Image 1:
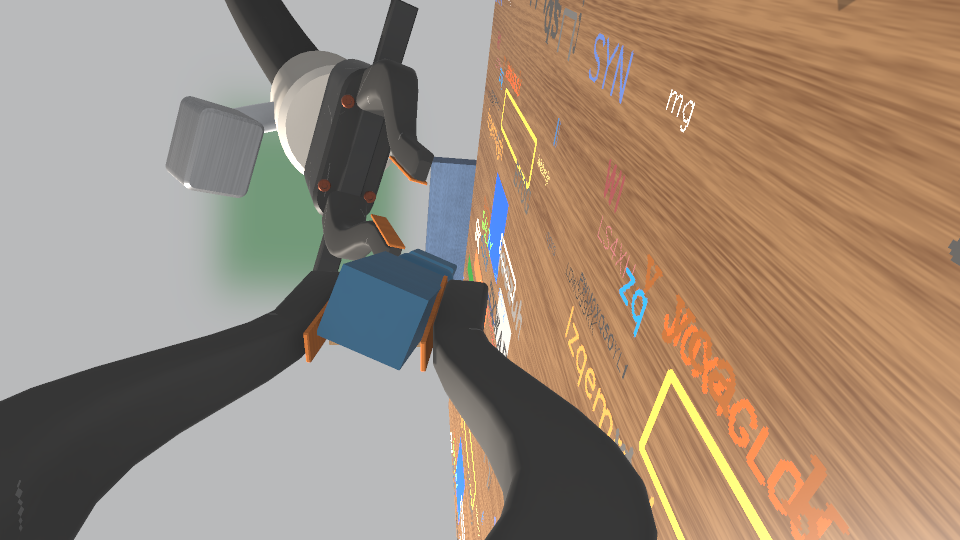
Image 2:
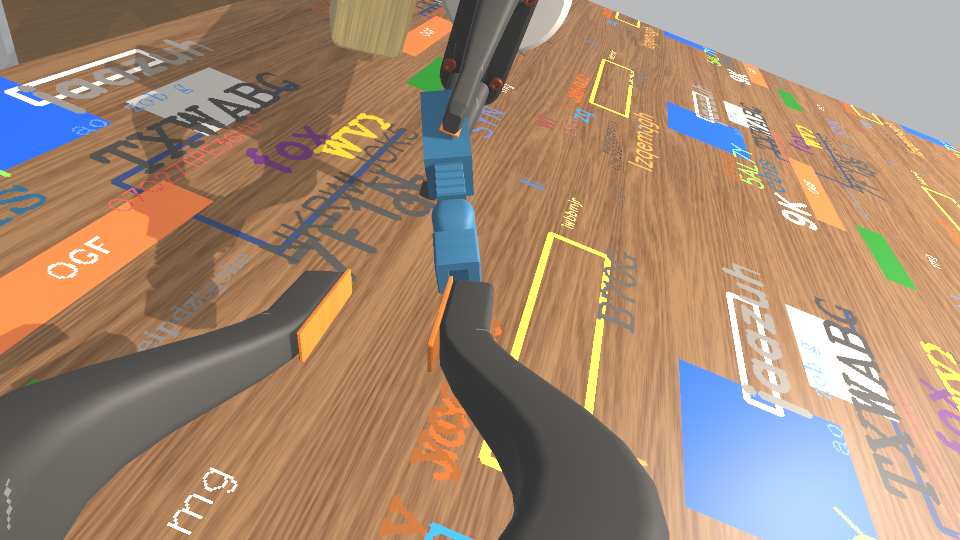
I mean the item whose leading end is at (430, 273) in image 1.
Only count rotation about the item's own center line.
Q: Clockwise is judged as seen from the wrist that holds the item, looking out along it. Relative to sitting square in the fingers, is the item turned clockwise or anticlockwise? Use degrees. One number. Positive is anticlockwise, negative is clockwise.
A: -19
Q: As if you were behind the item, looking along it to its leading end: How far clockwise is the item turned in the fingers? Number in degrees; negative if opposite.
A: 19
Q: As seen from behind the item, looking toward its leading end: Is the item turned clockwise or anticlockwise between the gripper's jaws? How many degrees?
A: clockwise, 19°
